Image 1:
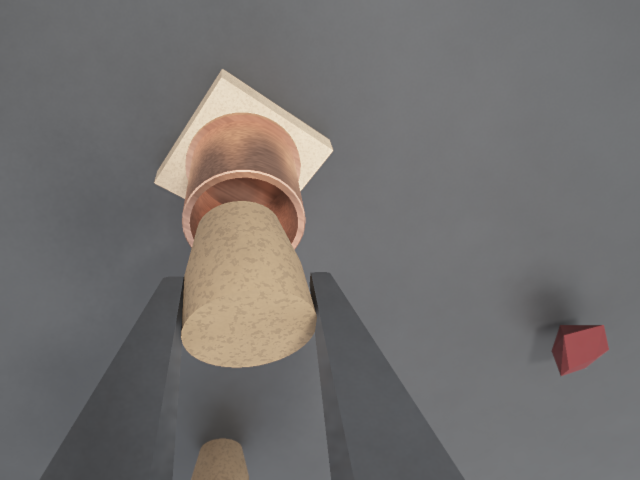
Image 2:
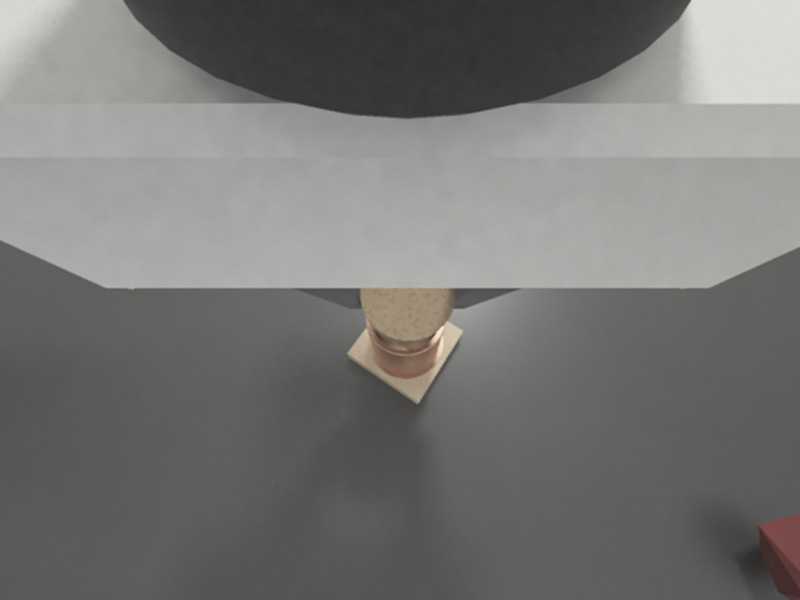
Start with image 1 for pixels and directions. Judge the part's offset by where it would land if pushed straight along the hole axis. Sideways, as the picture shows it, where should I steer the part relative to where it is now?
Further right
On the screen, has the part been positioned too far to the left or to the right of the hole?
It has been positioned too far to the left.
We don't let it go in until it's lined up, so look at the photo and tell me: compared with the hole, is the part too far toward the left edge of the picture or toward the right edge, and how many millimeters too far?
Toward the left edge, 1.7 mm
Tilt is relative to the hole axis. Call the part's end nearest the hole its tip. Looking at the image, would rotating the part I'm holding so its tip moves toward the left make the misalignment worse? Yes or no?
Yes
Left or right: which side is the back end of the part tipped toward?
Right
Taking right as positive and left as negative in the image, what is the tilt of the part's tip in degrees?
-5°
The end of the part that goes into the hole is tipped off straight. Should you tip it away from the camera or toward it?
away
